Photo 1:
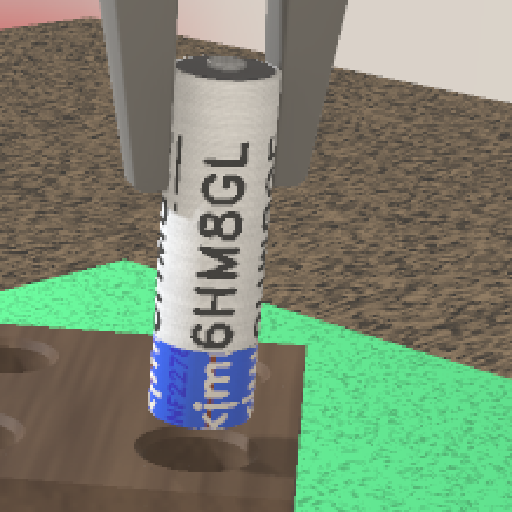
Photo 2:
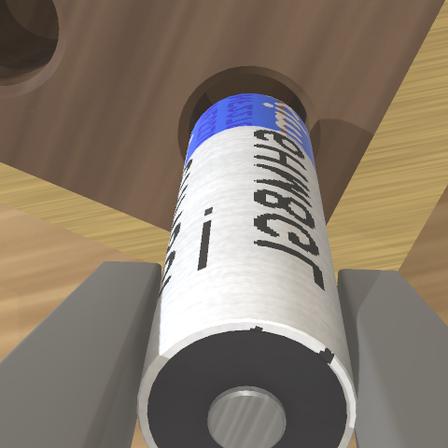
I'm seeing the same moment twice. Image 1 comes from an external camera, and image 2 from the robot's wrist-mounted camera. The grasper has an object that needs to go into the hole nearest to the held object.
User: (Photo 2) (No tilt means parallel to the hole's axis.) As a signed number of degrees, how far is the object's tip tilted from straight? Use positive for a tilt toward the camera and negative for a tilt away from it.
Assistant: +2°
